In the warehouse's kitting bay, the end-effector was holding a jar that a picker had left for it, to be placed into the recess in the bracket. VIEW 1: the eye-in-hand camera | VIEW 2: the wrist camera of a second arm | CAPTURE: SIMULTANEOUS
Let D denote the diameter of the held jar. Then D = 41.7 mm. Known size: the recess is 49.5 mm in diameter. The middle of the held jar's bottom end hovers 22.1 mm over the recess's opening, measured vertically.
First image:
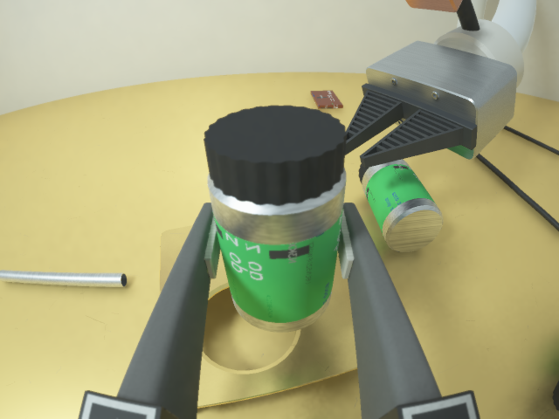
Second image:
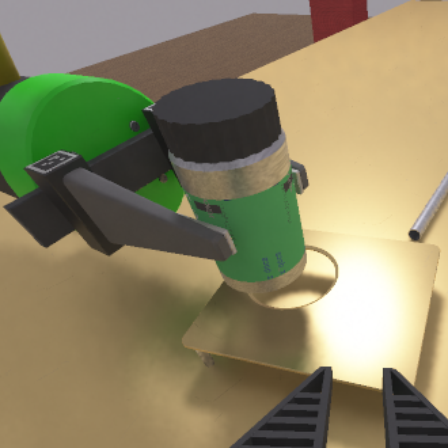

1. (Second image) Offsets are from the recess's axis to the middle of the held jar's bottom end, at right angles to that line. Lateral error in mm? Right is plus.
-12 mm

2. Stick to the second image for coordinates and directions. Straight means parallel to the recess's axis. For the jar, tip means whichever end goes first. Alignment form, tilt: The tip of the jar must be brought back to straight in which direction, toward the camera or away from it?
The tip must be brought back 2° toward the camera.

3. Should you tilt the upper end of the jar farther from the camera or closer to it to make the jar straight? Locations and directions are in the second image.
farther

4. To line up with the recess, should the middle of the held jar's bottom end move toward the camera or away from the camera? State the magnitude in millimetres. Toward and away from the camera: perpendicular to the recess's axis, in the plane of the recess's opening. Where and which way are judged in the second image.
13 mm away

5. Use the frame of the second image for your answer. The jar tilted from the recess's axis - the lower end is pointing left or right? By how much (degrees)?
1° left
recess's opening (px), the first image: [245, 322]
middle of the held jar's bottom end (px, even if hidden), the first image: [281, 292]
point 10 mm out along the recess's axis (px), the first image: [242, 311]
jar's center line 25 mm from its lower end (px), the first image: [279, 251]
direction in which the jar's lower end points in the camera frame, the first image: [0.03, 0.79, 0.61]
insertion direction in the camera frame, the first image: [0.03, 0.77, 0.63]
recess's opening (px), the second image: [292, 274]
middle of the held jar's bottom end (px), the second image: [265, 265]
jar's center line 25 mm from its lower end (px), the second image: [252, 222]
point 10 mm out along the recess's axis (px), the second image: [288, 261]
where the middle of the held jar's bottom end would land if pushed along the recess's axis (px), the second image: [275, 296]
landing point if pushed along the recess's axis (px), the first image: [282, 318]
